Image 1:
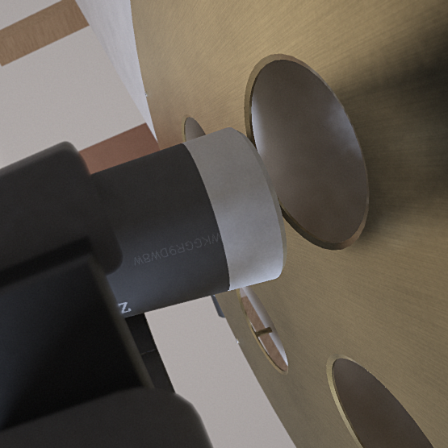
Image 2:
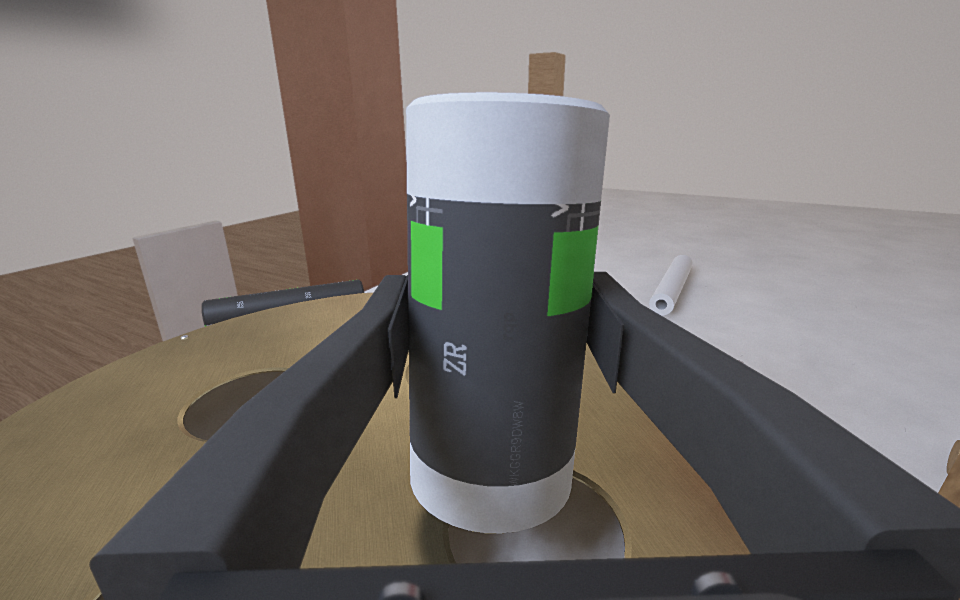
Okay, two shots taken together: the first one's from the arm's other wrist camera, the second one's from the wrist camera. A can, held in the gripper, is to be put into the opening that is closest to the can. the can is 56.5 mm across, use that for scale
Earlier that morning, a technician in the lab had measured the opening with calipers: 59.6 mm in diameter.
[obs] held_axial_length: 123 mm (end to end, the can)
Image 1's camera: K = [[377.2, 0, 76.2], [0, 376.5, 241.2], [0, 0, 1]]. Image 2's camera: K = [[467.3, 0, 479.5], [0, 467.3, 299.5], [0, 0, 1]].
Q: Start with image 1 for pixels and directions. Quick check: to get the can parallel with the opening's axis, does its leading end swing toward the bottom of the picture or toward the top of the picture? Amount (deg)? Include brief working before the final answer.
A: Leading end at (253, 201)
30 mm back along its center line: (171, 226)
If it were straight, that would be at (174, 232)
The difference has a component of 6.4 px toward the top of the picture
At about 2.67 px/mm, that's 6.4 / 2.67 = 2.4 mm
Its back end leans asin(2.4 / 30) = 5° that way, so its leading end points toward the bottom of the picture
Answer: up, 5°
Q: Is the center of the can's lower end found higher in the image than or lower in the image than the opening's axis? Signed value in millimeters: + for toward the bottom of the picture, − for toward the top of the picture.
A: 9.2
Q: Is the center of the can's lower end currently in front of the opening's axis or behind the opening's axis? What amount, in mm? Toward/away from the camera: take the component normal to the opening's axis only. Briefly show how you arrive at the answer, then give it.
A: Image 1: leading end at (253, 201), opening at (293, 157)
Image 2: leading end at (490, 477), opening at (535, 525)
Let g be the gap along the axis, d the offset away from image 1's camera, and s the offset downward in image 1
s ≈ 9.2 mm
In image 1 it looks 16.6 mm out along the axis: 0.91 g + 0.42 d - 0.02 s = 16.6
In image 2 it looks -16.6 mm across the axis (right is positive): -0.55 d - 0.83 s = -16.6
Solving: g = 10.9 mm, d = 16.3 mm
Answer: behind, 16.3 mm
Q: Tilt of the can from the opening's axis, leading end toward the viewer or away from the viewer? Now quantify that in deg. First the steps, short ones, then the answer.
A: If it were straight, the can would be seen about 72° from end-on
It's seen about 76° from end-on
Its back end leans 76 - 72 = 4° away from the viewer, so its leading end points toward the viewer
Answer: toward, 4°
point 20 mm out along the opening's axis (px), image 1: (232, 181)
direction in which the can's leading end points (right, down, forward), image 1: [0.94, -0.29, -0.20]
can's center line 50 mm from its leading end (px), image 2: (496, 346)
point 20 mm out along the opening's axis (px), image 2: (537, 479)
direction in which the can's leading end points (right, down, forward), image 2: [-0.03, 0.96, 0.28]
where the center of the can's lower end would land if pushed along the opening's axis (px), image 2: (490, 501)
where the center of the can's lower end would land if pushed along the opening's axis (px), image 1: (283, 190)
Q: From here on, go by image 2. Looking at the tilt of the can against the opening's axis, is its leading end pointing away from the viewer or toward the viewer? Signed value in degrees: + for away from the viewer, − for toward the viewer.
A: -6
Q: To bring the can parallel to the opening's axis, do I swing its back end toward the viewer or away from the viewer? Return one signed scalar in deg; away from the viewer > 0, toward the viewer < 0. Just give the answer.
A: -6
